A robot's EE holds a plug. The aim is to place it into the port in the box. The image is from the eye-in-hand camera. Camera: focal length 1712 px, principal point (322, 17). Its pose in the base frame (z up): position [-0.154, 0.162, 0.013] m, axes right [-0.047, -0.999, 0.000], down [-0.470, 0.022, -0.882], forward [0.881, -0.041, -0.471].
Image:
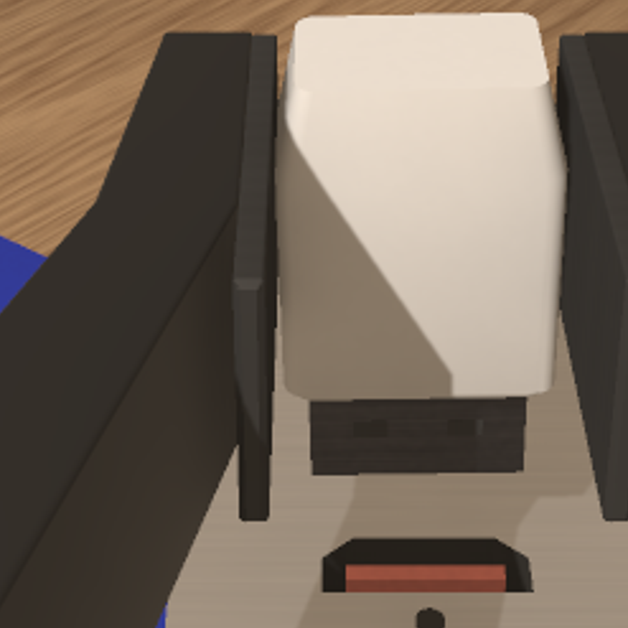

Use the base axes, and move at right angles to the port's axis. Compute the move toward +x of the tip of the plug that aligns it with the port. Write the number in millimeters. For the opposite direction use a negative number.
0.0

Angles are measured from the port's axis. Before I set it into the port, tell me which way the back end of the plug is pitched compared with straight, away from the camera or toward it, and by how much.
Toward the camera by 2°

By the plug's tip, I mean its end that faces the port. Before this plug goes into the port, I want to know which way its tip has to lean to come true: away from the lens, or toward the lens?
Toward the lens

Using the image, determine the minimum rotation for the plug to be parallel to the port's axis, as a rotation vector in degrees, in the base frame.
[1, 2, 0]

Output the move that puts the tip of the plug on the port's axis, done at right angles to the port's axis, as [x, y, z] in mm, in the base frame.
[0.0, -1.0, 0.0]

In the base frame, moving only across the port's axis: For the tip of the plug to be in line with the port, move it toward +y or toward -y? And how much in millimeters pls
-y, 1.0 mm

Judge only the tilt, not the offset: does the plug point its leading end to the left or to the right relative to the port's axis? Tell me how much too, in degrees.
Right, 1°

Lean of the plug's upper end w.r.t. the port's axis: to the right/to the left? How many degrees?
Left, 1°

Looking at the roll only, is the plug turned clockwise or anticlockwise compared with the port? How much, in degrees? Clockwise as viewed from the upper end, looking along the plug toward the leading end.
0°

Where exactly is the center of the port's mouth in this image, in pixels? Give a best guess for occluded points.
(425, 564)

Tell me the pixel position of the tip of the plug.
(415, 452)

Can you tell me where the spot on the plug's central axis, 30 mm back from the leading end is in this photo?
(418, 73)

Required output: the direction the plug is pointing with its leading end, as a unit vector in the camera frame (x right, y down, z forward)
[0.02, 0.87, 0.50]

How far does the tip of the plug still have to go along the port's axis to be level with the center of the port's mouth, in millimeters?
10.3 mm

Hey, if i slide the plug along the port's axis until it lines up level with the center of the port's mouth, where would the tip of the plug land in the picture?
(411, 564)
